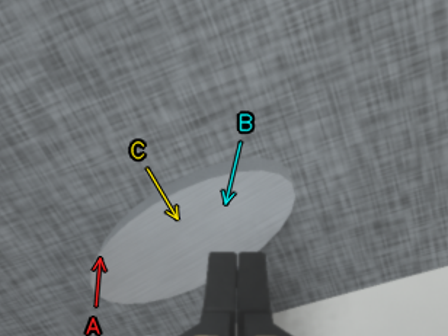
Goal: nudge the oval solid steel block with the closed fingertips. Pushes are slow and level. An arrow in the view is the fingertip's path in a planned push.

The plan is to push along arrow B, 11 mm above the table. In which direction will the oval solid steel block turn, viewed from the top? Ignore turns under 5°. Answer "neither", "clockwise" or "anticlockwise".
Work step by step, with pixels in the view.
The push goes from [240, 142] to [225, 203].
In the view, it goes mostly down.
The center of mass is at [188, 235].
The push's line passes right of the center of mass.
Pushing down, right of the center of mass, turns it clockwise.
Answer: clockwise
